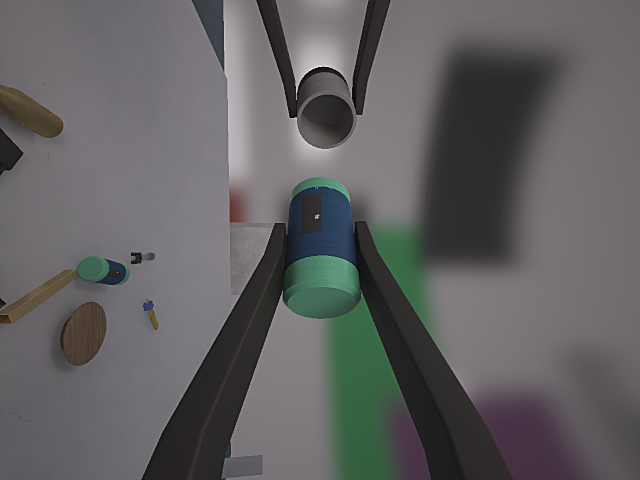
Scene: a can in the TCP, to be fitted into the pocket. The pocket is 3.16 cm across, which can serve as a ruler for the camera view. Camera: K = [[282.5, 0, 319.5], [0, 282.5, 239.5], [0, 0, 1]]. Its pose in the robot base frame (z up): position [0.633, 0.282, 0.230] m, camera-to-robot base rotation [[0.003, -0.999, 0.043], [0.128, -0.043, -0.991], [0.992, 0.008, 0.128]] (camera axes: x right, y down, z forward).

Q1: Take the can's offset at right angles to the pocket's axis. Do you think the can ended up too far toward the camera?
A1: No
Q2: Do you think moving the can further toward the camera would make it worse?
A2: No
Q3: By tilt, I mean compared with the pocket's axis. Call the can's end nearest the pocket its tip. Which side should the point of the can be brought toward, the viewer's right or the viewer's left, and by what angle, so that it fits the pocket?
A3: The viewer's left, 2°
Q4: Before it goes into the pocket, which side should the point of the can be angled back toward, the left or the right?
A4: It should be angled back toward the left.
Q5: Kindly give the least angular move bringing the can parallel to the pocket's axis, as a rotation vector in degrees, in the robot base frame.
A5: [1, 2, -2]
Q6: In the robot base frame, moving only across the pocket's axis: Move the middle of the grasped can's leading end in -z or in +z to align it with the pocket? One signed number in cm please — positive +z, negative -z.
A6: 0.60
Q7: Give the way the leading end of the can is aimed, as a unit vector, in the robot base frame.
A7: [0.80, -0.60, 0.06]
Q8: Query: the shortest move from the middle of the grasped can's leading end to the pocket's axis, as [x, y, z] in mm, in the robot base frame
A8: [7.5, 9.6, 6.0]
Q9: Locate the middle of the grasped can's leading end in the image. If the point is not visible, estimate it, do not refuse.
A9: (319, 198)
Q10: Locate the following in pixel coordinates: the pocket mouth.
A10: (326, 122)
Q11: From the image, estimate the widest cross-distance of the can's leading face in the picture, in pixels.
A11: 50 px
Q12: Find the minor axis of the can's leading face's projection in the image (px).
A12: 38 px
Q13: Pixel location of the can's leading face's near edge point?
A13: (316, 177)
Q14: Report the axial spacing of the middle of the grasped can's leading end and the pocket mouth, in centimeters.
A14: 5.51 cm
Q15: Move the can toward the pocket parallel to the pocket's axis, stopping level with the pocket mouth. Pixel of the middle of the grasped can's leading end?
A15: (315, 140)
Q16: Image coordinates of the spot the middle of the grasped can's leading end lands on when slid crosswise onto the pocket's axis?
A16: (335, 178)
